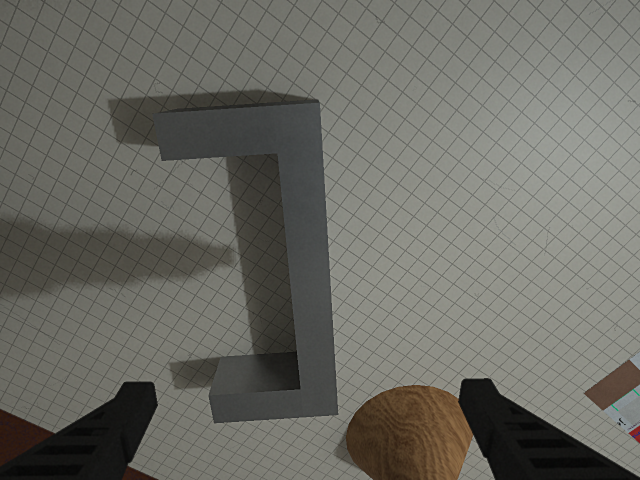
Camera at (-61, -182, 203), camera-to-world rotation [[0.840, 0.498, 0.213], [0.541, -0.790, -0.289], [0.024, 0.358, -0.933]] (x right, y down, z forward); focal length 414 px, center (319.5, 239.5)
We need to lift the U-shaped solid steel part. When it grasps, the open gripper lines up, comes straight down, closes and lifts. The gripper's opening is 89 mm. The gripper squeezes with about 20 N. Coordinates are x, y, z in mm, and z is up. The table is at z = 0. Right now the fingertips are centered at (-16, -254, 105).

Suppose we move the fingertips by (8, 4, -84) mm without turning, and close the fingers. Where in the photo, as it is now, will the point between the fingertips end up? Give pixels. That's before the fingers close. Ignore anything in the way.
(328, 271)

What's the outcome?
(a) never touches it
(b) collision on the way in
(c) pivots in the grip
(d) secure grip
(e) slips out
d

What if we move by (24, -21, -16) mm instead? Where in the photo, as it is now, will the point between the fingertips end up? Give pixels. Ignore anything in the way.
(334, 430)

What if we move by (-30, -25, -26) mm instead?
(200, 354)

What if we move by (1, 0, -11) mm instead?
(313, 369)
